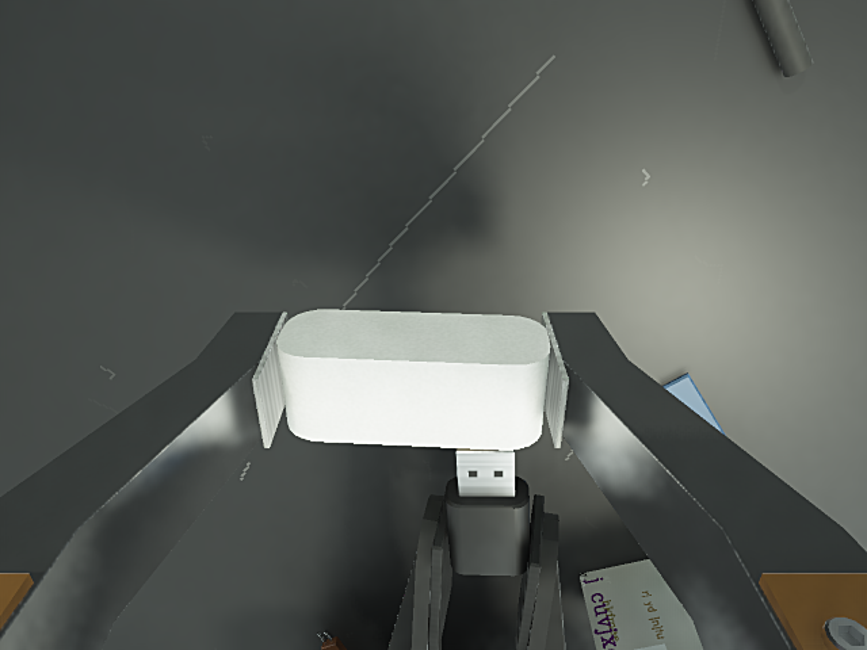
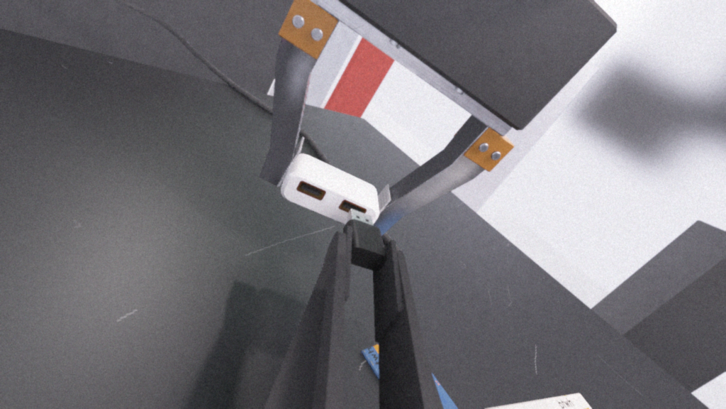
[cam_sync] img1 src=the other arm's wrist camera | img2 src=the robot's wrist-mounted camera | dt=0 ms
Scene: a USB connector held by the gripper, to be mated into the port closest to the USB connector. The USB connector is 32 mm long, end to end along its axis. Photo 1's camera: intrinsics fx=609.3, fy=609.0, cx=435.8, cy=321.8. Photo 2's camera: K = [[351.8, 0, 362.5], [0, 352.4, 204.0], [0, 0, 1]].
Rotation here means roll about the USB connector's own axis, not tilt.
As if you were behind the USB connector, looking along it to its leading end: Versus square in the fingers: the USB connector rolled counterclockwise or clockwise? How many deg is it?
clockwise, 6°
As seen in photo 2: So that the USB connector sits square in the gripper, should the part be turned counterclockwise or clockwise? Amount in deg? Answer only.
counterclockwise, 6°
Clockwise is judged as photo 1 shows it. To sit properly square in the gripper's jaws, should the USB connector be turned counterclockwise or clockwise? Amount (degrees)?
clockwise, 6°
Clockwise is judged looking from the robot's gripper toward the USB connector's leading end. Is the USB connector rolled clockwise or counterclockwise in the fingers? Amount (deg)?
clockwise, 6°
